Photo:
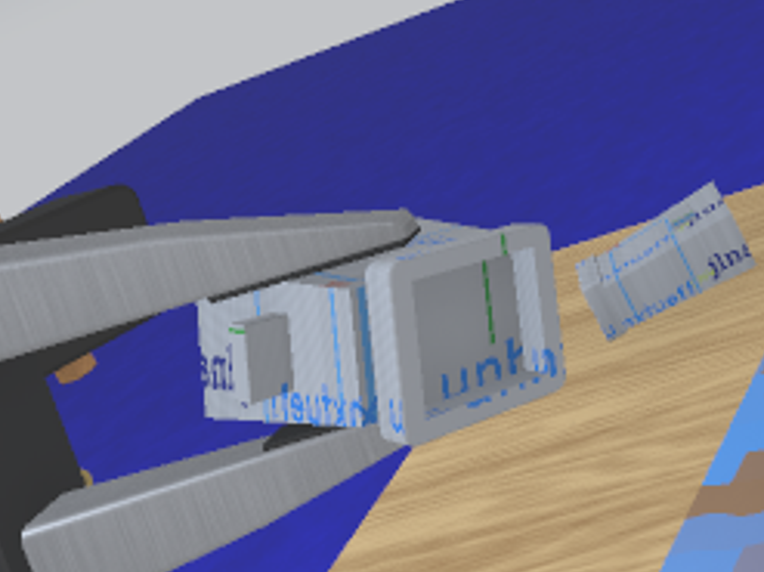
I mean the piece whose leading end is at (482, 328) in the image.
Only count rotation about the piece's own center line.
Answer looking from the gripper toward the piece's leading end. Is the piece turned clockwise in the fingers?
No

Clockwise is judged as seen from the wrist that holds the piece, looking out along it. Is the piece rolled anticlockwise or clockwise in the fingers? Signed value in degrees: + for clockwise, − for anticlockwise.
-14

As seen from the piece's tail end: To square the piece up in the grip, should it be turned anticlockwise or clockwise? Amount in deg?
Clockwise, 14°

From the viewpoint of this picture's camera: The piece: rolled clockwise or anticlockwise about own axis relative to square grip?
Clockwise
